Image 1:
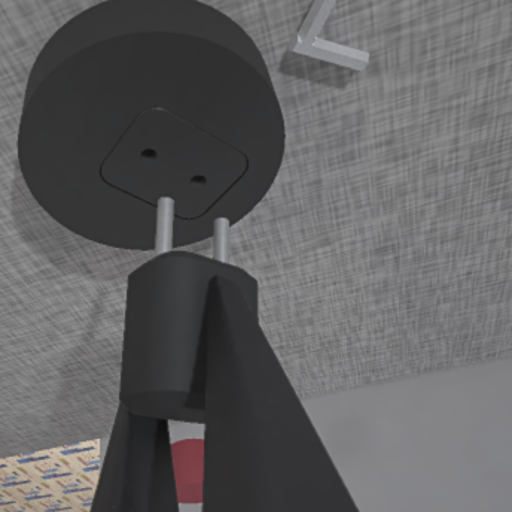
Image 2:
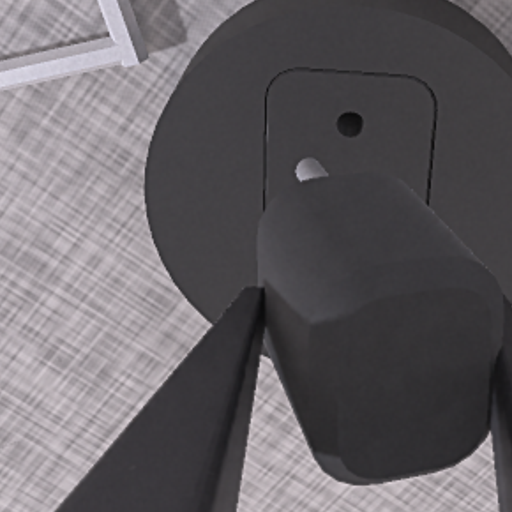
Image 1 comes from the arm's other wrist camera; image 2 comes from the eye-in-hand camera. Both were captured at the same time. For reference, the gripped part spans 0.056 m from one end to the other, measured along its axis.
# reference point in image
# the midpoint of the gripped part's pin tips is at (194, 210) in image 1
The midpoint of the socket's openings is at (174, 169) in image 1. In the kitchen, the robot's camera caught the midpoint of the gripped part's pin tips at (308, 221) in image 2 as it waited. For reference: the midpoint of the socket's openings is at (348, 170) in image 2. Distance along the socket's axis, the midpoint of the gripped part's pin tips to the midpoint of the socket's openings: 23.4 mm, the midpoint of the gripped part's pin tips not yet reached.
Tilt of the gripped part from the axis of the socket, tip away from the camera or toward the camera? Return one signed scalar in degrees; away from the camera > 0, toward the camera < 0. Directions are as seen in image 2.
7
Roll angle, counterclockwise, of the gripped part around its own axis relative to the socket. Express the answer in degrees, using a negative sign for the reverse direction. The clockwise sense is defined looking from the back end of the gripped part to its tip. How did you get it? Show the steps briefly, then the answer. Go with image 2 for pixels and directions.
Across its tip, its midline runs from (296, 222) to (320, 219)
Matched to the socket, that would run from (296, 221) to (320, 220)
So it's rolled about 2° counterclockwise
Answer: 2
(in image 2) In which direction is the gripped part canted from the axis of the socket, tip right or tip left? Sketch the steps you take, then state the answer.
Tip at (308, 221)
50 mm back along its center line: (401, 363)
If it were straight, that would be at (277, 400)
The difference has a component of 117.4 px right
At about 7.7 px/mm, that's 117.4 / 7.7 = 15.2 mm
Its back end leans asin(15.2 / 50) = 18° that way, so its tip points left
Answer: left
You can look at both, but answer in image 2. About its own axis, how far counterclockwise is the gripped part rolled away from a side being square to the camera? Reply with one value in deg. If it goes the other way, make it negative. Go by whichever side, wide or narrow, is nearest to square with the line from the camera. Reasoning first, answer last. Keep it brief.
Across its tip, its midline runs from (296, 222) to (320, 219)
Square to the camera, that would run from (298, 227) to (318, 214)
So it's rolled about 29° clockwise
Answer: -29
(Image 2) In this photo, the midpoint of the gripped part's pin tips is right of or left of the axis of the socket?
left
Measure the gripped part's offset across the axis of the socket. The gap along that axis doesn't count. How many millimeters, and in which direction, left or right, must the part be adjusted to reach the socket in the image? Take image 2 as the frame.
5.8 mm, right
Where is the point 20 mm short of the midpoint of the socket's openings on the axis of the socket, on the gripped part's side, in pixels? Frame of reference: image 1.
(179, 213)
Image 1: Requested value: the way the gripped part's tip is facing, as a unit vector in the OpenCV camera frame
[0.06, -0.93, 0.37]
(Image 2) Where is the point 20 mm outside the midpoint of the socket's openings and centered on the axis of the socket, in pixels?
(342, 217)
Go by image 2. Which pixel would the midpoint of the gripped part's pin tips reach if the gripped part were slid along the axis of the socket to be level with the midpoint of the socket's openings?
(318, 164)
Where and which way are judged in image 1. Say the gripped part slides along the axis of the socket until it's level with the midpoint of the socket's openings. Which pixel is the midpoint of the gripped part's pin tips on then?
(187, 157)
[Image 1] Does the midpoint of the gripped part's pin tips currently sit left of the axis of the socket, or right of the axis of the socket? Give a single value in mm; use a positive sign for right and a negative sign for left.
4.4
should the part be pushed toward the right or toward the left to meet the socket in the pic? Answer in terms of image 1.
toward the left
